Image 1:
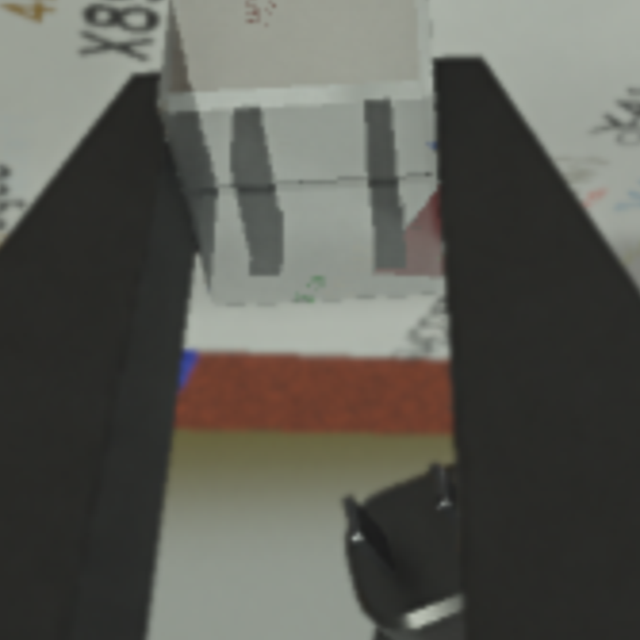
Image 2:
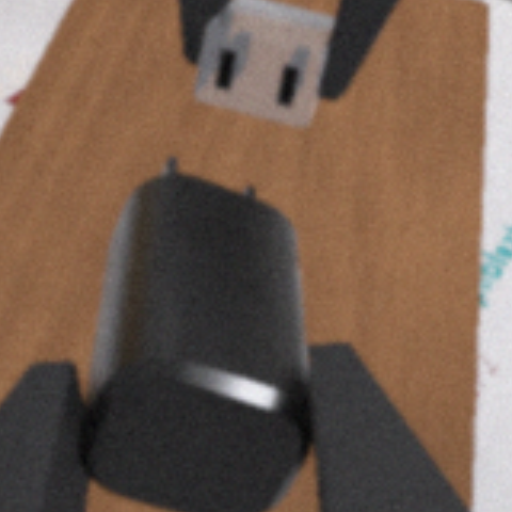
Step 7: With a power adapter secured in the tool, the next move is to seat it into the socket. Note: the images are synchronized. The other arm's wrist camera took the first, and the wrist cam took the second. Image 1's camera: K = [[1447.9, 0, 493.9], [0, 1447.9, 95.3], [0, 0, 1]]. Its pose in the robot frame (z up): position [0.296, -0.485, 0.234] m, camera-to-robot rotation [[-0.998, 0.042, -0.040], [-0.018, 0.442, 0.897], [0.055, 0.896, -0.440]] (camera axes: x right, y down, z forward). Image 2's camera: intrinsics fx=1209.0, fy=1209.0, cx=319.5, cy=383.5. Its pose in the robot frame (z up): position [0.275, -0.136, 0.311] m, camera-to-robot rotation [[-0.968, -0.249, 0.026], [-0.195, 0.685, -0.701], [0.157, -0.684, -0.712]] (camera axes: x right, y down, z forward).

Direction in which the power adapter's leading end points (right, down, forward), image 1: [-0.22, -0.56, -0.80]
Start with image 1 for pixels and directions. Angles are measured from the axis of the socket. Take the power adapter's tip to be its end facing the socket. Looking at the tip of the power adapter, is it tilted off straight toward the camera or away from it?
Toward
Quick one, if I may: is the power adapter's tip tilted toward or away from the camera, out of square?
Toward
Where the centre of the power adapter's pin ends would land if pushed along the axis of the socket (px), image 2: (274, 81)
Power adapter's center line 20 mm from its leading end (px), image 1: (431, 545)
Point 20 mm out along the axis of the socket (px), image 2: (236, 107)
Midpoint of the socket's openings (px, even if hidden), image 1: (328, 239)
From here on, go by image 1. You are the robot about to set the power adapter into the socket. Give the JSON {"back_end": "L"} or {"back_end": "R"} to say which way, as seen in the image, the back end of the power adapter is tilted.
{"back_end": "R"}
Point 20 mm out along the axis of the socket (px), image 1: (343, 341)
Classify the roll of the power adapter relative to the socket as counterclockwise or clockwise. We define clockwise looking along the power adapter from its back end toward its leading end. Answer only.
Clockwise
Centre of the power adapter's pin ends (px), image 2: (205, 187)
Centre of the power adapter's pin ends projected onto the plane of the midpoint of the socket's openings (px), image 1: (362, 239)
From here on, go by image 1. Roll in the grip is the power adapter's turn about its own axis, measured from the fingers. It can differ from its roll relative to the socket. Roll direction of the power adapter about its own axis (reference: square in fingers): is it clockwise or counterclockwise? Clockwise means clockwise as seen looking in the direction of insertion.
Clockwise
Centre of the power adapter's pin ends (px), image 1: (394, 499)
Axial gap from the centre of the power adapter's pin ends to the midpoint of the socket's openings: 0.0606 m
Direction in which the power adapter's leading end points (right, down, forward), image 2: [-0.06, -0.60, 0.79]
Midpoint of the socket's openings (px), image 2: (256, 78)
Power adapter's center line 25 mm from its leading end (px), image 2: (202, 273)
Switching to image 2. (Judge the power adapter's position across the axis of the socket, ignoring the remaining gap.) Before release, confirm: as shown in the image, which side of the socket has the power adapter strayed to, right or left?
Right
